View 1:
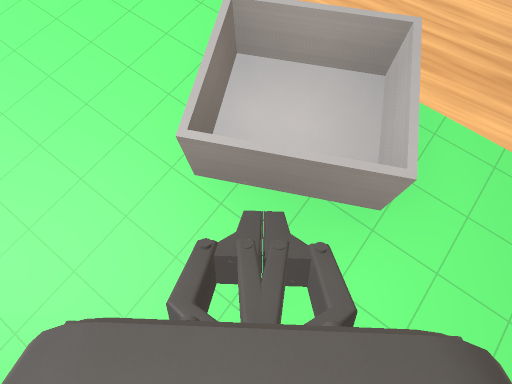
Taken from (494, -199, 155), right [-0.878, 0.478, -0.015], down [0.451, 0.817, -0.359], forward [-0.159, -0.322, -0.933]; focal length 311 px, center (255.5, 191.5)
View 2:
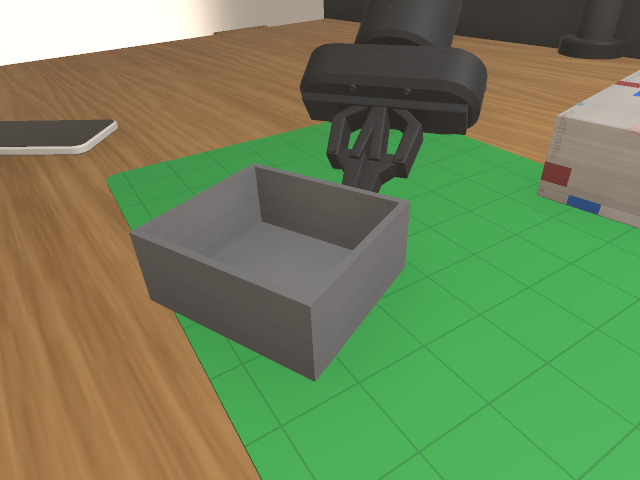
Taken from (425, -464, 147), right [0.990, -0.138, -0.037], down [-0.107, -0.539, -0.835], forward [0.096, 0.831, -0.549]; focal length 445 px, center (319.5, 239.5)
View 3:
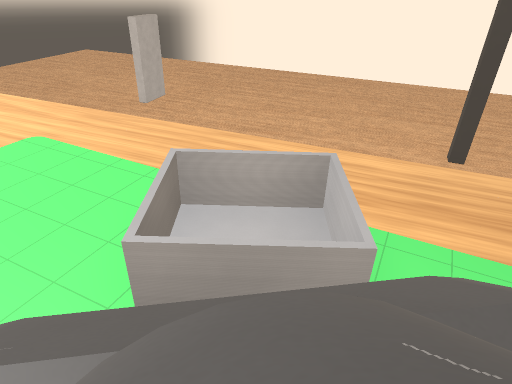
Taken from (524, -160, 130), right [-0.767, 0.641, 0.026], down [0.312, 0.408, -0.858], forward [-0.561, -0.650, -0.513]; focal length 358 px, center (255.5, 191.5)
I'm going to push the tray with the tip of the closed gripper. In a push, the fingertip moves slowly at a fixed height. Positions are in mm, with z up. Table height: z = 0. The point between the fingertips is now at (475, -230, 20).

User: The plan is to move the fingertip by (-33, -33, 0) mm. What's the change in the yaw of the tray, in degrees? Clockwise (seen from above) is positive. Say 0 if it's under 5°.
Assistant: 0

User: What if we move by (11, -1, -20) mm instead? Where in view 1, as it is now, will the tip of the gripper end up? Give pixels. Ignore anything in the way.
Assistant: (242, 243)

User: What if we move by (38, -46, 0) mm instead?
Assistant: (145, 179)

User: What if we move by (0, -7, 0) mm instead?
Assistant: (256, 211)

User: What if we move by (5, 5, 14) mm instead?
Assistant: (259, 231)
